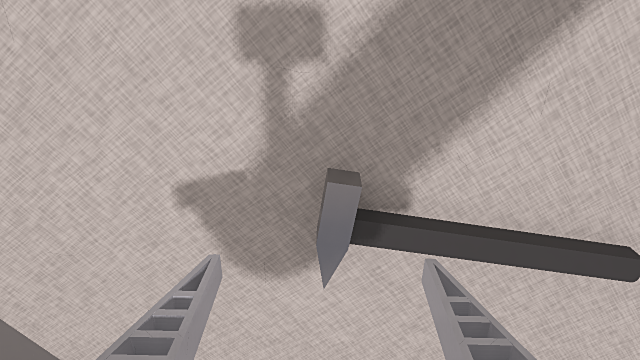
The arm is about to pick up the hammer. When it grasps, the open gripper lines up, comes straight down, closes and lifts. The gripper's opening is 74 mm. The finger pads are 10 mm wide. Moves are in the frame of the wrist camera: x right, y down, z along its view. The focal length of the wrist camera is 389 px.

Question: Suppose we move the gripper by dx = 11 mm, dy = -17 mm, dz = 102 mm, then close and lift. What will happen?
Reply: It's held firmly, and lifts cleanly.
